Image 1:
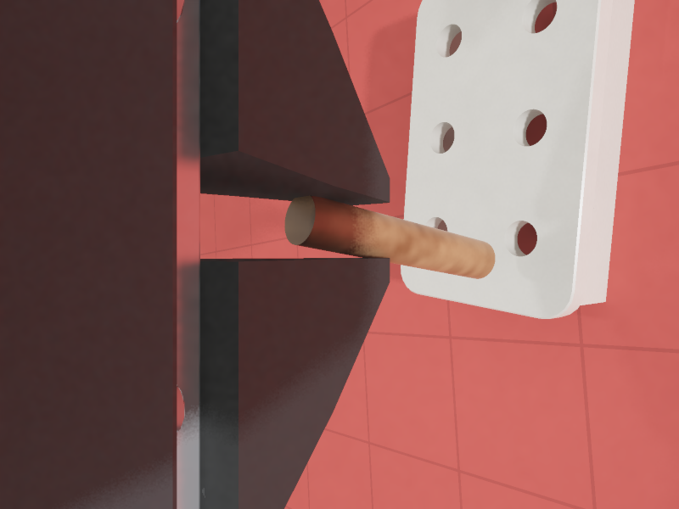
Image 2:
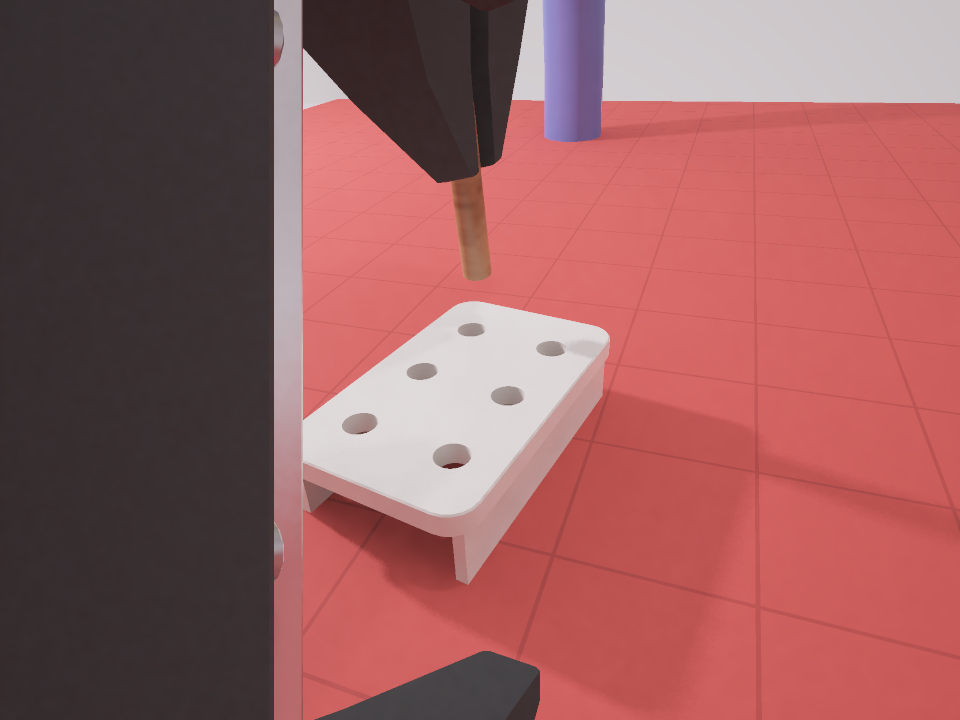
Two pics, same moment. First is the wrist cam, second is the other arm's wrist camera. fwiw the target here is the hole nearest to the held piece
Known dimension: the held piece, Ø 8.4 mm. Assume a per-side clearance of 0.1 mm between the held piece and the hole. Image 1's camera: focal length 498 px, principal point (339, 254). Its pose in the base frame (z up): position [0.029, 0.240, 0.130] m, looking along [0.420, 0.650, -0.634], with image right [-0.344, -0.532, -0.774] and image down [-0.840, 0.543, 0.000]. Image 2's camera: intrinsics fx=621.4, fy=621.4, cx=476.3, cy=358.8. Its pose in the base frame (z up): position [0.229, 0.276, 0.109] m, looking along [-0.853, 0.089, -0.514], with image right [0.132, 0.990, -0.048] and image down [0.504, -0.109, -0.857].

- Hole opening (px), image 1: (520, 238)
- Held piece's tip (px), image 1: (478, 259)
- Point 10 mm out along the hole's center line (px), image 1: (496, 237)
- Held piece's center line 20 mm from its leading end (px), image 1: (416, 245)
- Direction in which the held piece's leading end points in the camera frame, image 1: [0.77, 0.14, 0.62]
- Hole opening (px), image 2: (471, 329)
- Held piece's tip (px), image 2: (477, 273)
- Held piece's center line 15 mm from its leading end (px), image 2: (471, 226)
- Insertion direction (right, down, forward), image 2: [0.05, 0.86, 0.51]
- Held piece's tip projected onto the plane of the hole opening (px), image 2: (479, 322)
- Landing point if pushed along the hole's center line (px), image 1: (519, 259)
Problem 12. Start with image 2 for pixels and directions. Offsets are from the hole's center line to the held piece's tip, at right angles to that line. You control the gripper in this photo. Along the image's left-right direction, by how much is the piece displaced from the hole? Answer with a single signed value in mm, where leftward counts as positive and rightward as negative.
-3 mm
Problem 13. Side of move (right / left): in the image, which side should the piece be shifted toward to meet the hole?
Left
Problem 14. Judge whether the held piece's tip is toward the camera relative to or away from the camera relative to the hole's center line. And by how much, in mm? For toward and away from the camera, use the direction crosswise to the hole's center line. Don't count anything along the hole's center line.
4 mm away
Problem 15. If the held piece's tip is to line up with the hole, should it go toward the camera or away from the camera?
Toward
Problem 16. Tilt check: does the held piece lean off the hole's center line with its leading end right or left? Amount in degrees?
4 degrees right
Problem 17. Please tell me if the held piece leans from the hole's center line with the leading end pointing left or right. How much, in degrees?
4 degrees right
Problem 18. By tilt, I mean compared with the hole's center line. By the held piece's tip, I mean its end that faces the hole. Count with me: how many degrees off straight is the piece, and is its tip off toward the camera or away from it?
7 degrees, away from the camera.
